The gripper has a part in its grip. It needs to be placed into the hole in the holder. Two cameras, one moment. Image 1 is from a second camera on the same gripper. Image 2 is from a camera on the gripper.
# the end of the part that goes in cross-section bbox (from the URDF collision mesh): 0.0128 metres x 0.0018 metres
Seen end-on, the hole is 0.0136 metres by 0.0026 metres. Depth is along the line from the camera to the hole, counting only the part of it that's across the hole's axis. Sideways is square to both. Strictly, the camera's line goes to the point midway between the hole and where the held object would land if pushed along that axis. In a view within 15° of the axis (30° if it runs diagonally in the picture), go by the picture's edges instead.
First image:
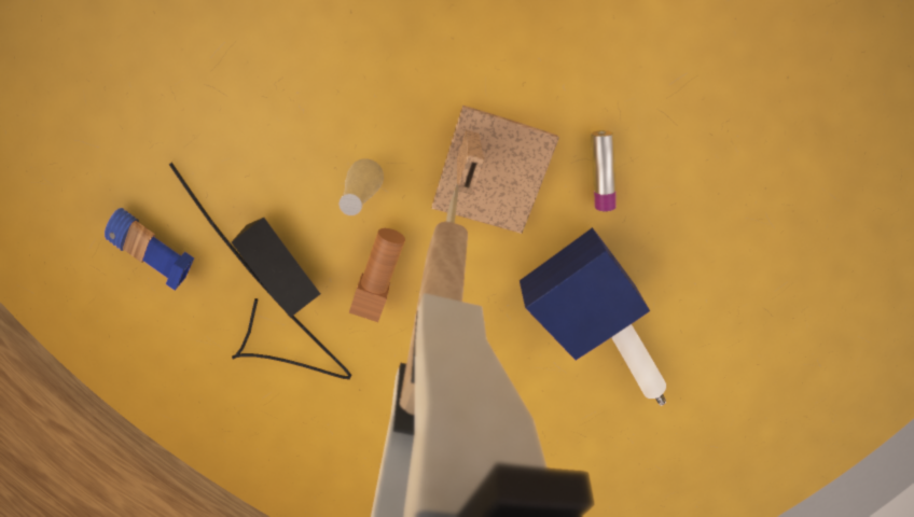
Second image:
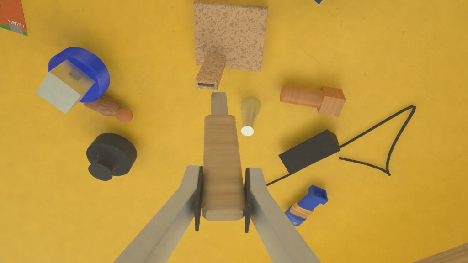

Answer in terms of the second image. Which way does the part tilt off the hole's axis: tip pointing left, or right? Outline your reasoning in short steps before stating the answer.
Tip at (218,92)
50 mm back along its center line: (220,128)
If it were straight, that would be at (207,127)
The difference has a component of 12.7 px right
At about 1.4 px/mm, that's 12.7 / 1.4 = 9.1 mm
Its back end leans asin(9.1 / 50) = 10° that way, so its tip points left
Answer: Left
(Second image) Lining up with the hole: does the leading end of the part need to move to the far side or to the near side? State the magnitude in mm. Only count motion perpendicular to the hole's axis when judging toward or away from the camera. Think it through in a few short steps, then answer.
The second image: tip at (218,92), hole at (206,85)
The first image: tip at (454,193), hole at (470,175)
Let g be the gap along the axis, d the offset away from the second image's camera, and s the offset to the right in the second image
s ≈ 12.0 mm
In the second image it looks 1.4 mm out along the axis: 0.52 g + 0.86 d - 0.04 s = 1.4
In the first image it looks 8.3 mm out along the axis: 0.32 g - 0.6 d + 0.73 s = 8.3
Solving: g = 1.2 mm, d = 1.4 mm
Answer: Near side, 1.4 mm
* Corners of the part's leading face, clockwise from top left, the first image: (456,183), (458,184), (451,203), (450,202)
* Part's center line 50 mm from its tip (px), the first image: (445,255)
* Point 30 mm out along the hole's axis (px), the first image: (472,197)
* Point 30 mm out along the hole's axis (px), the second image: (198,104)
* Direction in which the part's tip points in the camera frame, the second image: [-0.07, -0.63, 0.77]
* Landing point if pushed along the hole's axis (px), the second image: (218,91)
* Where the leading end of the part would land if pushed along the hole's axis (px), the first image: (454,192)
